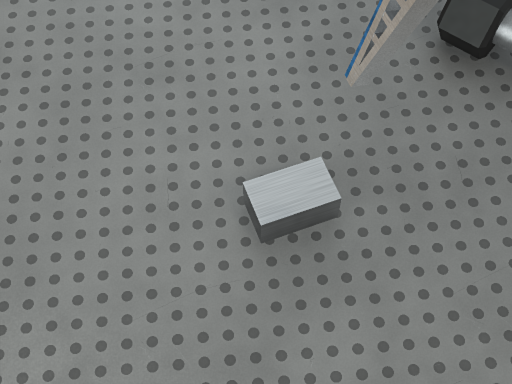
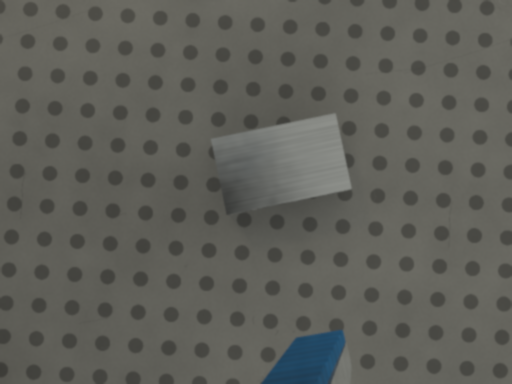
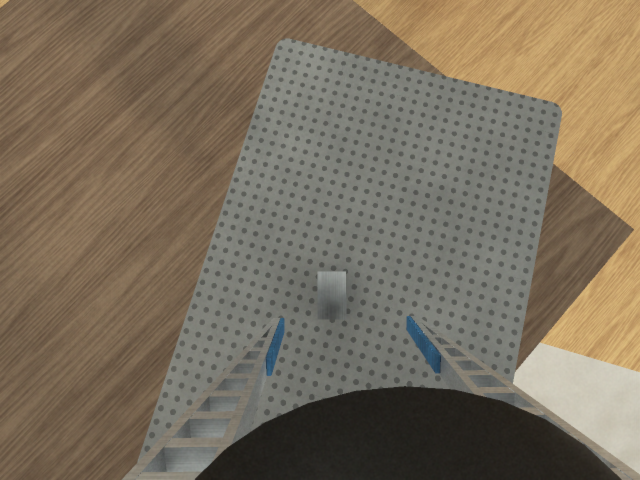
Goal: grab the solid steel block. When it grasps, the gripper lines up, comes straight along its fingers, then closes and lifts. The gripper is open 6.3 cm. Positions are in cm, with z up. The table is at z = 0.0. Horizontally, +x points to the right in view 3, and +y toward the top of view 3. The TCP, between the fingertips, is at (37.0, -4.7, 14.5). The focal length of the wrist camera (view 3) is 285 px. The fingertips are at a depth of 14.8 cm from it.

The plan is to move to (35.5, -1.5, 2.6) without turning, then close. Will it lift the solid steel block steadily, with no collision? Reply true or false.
false
